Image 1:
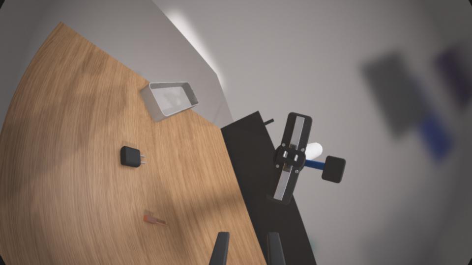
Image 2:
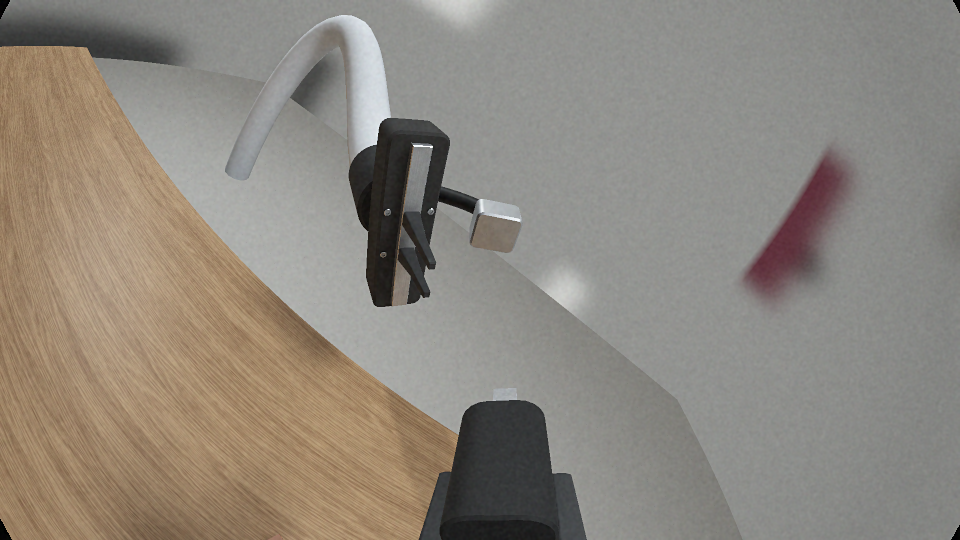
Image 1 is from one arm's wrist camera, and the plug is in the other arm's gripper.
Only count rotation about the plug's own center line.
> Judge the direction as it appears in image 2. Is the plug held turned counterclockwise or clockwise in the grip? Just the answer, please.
Counterclockwise

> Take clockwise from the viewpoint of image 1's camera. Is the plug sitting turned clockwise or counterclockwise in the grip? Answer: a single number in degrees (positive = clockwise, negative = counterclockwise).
3

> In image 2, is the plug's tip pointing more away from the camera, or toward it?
Away
